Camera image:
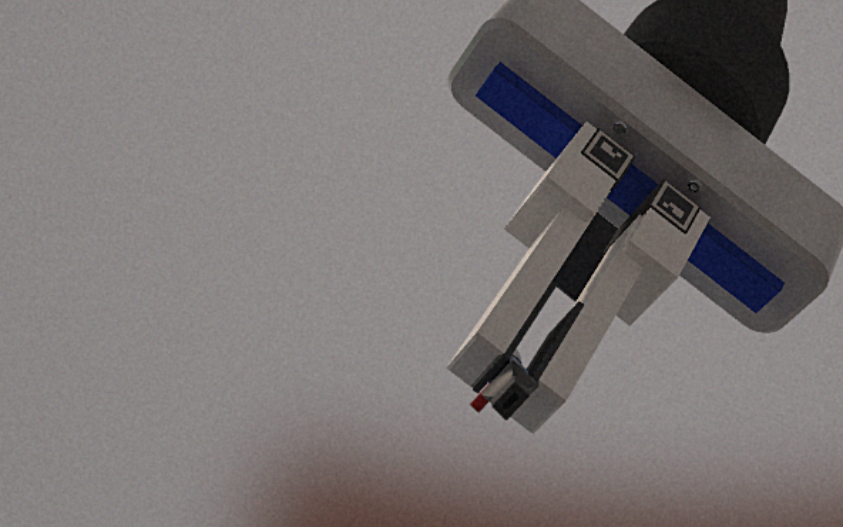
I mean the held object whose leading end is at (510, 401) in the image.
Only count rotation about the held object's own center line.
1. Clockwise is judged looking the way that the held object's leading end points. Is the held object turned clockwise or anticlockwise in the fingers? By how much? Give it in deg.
Anticlockwise, 6°
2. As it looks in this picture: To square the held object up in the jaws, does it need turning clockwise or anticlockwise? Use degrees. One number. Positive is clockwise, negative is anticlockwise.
-6
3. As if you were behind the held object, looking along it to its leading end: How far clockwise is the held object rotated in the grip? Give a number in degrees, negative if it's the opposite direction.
-6
